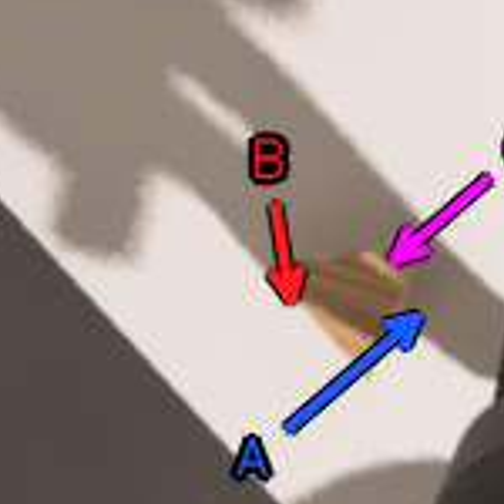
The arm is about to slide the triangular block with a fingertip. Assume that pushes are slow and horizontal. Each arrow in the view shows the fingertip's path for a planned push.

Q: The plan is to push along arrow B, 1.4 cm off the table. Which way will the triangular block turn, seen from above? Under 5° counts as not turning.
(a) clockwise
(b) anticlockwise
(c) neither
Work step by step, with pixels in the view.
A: The push goes from (275, 206) to (290, 299).
In the view, it goes mostly down.
The center of mass is at (357, 293).
The push's line passes left of the center of mass.
Pushing down, left of the center of mass, turns it counterclockwise.
Answer: b
